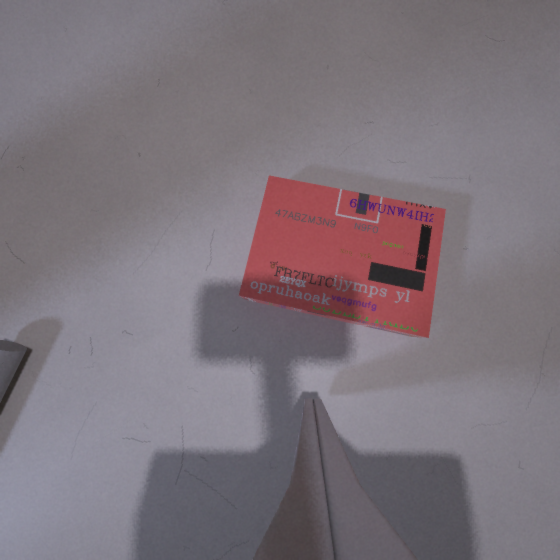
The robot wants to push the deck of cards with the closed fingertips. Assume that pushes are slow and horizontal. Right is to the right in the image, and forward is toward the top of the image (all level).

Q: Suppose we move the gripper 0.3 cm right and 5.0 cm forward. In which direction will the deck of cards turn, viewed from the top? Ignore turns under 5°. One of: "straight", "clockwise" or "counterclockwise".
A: clockwise
